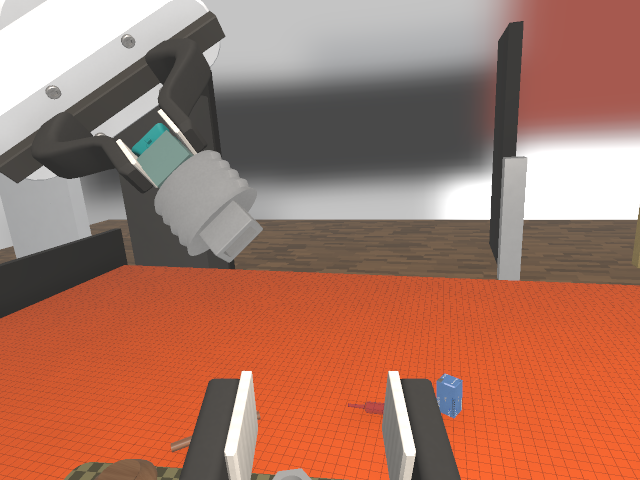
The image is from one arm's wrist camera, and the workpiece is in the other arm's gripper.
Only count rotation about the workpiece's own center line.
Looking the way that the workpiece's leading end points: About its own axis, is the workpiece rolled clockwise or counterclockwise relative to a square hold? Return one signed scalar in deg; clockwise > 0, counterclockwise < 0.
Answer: 8
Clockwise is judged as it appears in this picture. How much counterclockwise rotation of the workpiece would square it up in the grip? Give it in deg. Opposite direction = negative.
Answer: -8
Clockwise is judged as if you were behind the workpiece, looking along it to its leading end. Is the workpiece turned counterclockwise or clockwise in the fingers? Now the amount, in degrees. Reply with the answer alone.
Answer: 8° clockwise
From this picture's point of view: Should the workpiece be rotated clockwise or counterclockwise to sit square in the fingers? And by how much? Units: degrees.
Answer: 8° clockwise
